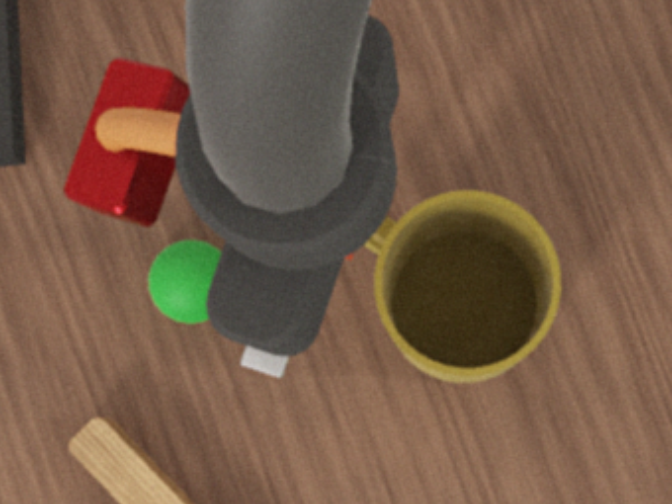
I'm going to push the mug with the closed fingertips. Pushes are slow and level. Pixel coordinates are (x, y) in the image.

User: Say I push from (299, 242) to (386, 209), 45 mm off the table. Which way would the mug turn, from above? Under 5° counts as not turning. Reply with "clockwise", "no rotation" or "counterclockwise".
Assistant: clockwise
